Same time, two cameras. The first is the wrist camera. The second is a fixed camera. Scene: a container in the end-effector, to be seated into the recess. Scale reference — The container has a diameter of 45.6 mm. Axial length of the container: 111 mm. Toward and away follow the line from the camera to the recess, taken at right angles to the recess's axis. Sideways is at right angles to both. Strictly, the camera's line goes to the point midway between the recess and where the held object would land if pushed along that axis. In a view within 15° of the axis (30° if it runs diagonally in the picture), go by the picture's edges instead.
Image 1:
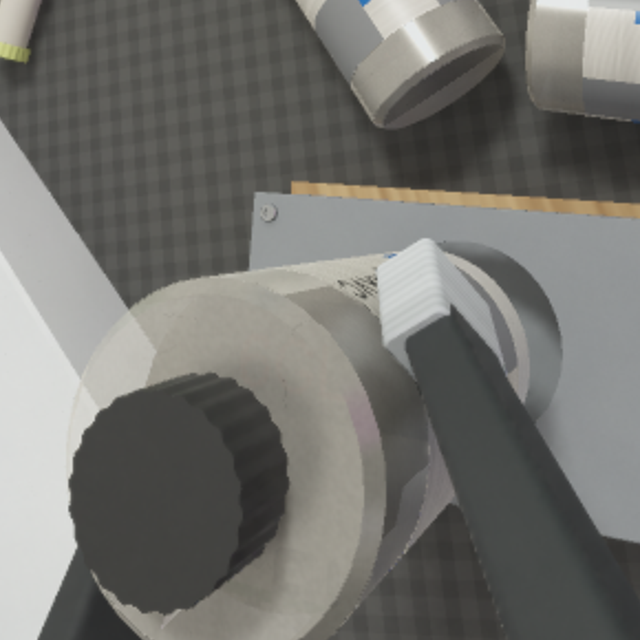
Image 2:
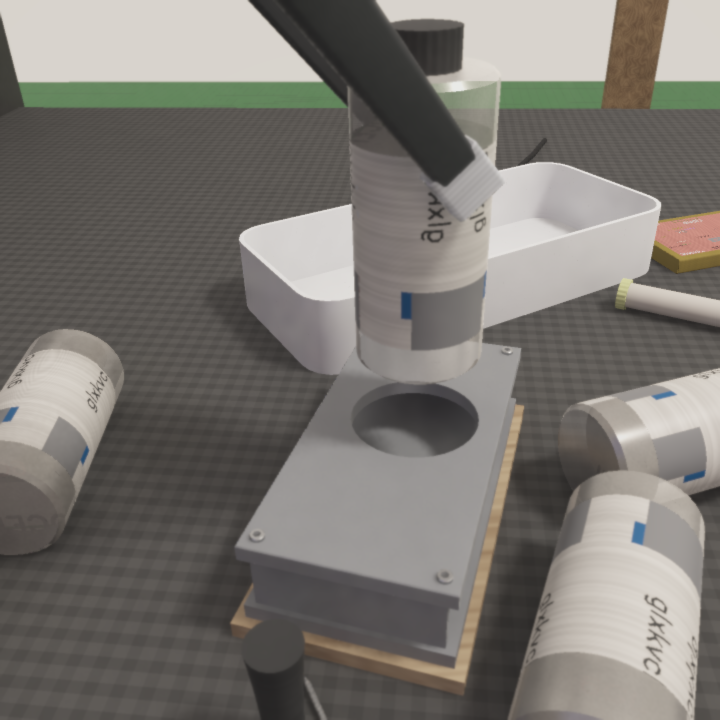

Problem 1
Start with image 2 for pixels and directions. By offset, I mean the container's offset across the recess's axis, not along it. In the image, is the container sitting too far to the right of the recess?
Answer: Yes
